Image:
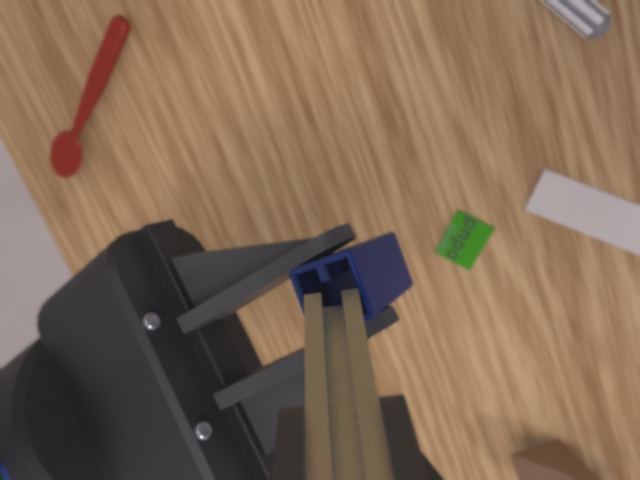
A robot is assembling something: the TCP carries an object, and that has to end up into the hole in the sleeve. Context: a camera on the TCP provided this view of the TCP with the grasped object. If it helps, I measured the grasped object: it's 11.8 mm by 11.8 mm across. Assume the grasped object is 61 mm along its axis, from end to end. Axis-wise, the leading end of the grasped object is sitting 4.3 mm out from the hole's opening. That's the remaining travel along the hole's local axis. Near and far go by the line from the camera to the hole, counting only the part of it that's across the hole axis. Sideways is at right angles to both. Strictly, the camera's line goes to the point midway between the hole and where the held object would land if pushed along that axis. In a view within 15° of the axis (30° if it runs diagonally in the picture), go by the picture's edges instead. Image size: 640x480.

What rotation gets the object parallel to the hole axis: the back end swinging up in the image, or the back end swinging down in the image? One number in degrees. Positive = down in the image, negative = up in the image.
-27
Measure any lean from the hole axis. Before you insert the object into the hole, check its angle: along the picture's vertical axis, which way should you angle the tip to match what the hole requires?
Down
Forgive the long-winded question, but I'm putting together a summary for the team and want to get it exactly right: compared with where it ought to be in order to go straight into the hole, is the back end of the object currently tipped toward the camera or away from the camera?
Toward
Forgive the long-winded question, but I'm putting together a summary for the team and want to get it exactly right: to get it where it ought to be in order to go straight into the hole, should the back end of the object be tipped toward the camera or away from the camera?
Away
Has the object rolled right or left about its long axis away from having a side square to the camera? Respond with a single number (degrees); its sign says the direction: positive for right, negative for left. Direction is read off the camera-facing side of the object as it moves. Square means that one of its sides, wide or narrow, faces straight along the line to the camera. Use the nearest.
-1
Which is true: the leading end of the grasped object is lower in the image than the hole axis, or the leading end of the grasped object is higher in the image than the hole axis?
Lower
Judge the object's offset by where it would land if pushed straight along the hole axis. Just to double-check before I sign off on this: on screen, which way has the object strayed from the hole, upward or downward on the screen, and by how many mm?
Downward, 4 mm
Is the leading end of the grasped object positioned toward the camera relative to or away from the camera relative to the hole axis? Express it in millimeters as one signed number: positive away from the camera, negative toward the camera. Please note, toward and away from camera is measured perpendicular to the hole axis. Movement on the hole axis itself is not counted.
0
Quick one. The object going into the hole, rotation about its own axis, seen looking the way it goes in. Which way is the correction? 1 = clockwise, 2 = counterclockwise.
2
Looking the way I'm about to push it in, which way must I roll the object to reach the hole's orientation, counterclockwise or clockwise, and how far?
Counterclockwise, 18°.
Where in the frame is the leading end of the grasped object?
[333, 313]
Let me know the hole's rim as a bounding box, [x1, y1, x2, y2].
[297, 260, 363, 327]
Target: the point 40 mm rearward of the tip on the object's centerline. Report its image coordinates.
[346, 441]
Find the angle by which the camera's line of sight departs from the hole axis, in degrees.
24 deg
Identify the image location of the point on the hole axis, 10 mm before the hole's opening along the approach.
[313, 303]
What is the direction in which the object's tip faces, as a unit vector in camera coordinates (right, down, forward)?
[-0.03, -0.40, 0.92]
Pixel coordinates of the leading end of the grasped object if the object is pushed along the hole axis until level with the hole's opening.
[340, 308]
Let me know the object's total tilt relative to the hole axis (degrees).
29 deg
